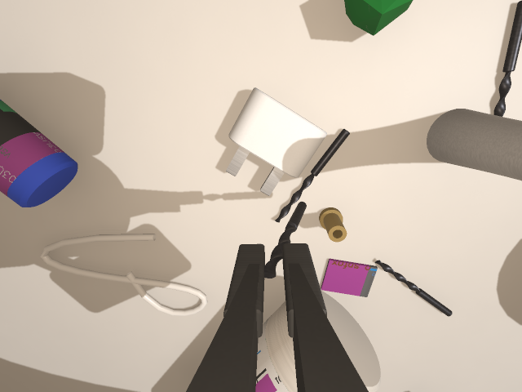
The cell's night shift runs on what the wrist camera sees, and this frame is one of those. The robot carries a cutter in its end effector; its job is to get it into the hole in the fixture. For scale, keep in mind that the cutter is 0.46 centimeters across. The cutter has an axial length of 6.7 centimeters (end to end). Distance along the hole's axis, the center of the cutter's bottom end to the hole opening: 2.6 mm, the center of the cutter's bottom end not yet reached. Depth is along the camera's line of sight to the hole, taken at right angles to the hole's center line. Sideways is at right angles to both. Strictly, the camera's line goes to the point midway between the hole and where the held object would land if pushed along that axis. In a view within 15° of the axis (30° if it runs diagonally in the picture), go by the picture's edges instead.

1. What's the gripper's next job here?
Tilt the cutter's rear end 12° right and 8° away from the camera, pivoting on its leading end. Move the cutter 12.3 mm right and 23.8 mm away from the camera. Then push it straight in.

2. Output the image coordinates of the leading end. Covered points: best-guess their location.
(302, 205)

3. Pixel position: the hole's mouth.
(337, 234)

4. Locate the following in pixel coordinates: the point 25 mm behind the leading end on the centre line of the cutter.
(293, 223)

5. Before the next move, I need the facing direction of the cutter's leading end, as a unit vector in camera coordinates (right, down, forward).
[0.29, -0.28, 0.91]

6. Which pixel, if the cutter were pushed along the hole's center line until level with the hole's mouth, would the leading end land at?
(301, 203)
